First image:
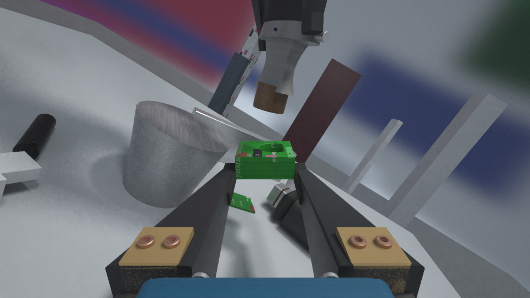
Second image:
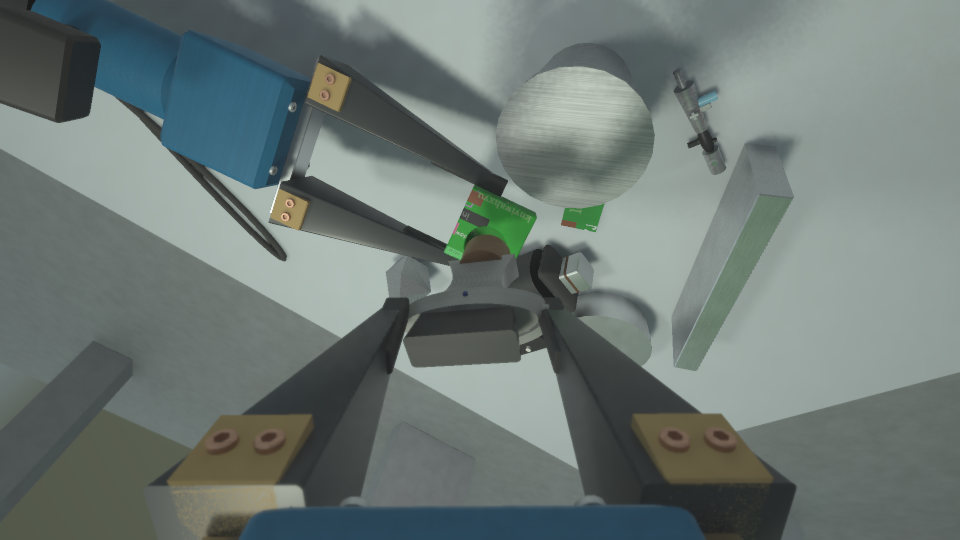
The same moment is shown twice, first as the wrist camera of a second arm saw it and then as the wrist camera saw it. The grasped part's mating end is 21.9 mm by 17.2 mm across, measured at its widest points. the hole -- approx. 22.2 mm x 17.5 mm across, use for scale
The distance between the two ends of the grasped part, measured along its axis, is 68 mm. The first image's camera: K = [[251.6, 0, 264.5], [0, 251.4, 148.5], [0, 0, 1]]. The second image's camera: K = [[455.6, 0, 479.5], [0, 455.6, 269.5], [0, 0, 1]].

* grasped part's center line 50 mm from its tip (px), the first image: (288, 31)
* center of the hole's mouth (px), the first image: (274, 147)
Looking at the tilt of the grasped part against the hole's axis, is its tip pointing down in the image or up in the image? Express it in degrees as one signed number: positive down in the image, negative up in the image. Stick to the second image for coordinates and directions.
-13
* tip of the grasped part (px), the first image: (268, 109)
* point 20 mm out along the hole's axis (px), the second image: (483, 257)
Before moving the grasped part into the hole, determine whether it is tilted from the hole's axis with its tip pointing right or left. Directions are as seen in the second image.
right
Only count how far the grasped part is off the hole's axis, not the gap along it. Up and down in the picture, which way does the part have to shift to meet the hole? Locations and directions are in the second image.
Down
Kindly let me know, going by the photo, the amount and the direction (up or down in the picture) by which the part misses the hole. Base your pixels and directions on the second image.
Up, 3.5 mm
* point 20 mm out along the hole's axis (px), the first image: (274, 119)
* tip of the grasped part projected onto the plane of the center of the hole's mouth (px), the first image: (268, 147)
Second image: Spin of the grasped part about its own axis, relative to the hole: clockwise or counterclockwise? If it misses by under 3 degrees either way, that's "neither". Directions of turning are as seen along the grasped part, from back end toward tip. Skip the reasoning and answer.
counterclockwise
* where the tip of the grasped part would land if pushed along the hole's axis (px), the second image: (489, 240)
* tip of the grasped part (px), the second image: (487, 254)
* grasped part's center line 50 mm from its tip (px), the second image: (469, 318)
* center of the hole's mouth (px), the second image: (485, 246)
